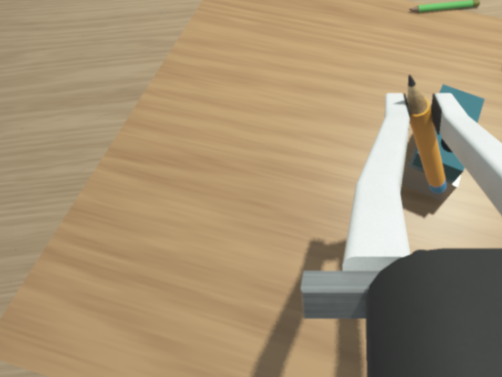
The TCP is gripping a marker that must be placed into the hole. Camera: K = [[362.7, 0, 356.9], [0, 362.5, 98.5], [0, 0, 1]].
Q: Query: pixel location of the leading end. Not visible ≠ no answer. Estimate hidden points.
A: (437, 185)
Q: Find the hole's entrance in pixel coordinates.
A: (450, 143)
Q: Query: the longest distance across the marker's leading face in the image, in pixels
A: 15 px
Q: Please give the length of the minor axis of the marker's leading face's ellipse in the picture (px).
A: 13 px
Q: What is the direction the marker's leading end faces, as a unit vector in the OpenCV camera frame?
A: [0.27, 0.58, 0.76]
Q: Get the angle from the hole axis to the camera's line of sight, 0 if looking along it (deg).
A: 27 degrees
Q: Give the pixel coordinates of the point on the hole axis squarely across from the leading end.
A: (451, 141)
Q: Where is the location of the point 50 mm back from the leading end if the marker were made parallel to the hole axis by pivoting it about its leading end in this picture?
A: (455, 160)
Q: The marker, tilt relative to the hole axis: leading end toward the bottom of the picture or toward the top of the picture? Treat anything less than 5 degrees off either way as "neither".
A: Down
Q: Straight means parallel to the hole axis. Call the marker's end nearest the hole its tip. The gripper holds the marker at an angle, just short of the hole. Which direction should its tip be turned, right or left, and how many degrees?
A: Left, 17 degrees
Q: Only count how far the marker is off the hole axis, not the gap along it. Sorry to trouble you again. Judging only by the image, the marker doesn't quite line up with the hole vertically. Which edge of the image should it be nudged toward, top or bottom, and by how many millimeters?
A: Top, 34.1 mm
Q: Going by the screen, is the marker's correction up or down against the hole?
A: The correction is up on the screen.
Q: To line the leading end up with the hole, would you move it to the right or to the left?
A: Right
